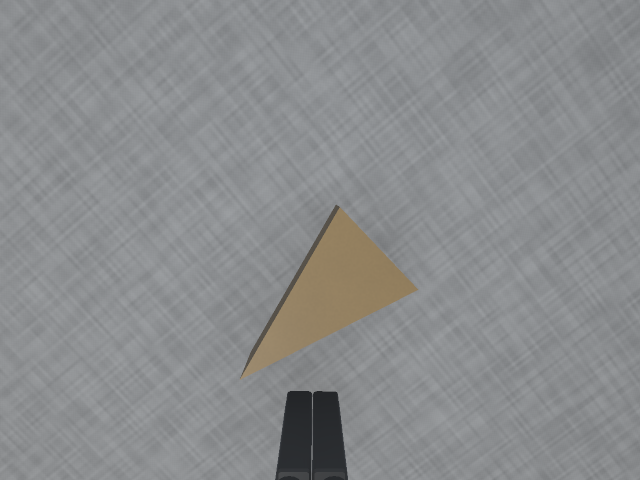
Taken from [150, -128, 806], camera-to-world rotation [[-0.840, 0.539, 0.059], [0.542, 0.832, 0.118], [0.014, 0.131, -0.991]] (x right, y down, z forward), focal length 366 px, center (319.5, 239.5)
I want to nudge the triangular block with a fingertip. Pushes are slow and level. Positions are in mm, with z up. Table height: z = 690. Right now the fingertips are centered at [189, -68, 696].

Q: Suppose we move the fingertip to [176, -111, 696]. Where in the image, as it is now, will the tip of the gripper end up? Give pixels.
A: [272, 283]

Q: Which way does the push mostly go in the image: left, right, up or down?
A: up

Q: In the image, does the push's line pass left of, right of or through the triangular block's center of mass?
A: Left of it

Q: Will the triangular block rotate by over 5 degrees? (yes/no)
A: yes
